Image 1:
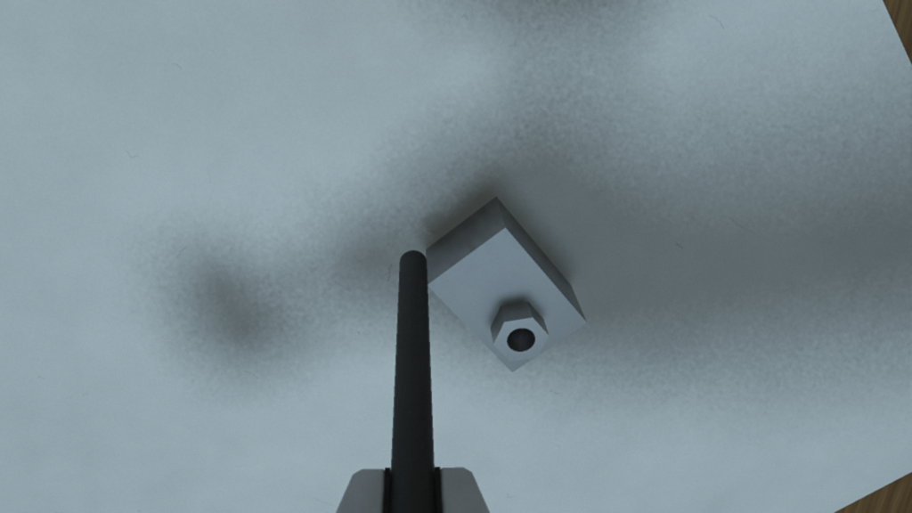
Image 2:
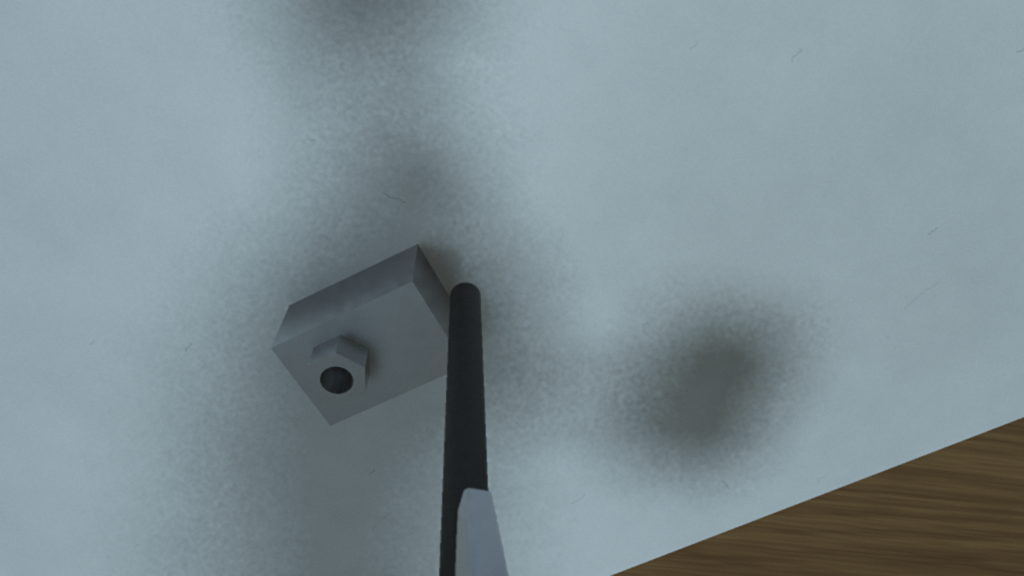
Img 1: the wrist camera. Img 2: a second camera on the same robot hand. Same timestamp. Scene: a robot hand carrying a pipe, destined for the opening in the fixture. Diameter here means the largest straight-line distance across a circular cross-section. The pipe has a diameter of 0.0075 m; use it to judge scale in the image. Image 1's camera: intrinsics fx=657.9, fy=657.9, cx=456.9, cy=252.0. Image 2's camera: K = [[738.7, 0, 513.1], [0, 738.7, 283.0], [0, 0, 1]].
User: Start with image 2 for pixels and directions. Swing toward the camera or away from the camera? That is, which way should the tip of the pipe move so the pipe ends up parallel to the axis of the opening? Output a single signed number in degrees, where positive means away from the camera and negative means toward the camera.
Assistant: 0

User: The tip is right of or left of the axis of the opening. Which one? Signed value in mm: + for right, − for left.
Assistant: +29

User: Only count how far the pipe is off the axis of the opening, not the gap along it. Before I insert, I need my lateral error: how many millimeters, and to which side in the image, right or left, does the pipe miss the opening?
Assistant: 29 mm, right
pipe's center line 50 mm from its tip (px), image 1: [413, 374]
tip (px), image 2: [465, 296]

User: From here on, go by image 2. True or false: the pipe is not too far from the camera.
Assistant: True

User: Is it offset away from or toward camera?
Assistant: Toward
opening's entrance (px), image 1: [521, 340]
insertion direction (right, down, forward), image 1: [-0.06, -0.45, 0.89]
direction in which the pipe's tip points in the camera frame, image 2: [-0.06, -0.45, 0.89]
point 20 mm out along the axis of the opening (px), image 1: [531, 382]
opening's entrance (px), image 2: [336, 380]
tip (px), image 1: [413, 262]
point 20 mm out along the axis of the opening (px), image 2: [323, 428]
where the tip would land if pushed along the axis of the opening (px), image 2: [465, 293]
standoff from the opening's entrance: 1 mm
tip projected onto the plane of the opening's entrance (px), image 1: [413, 260]
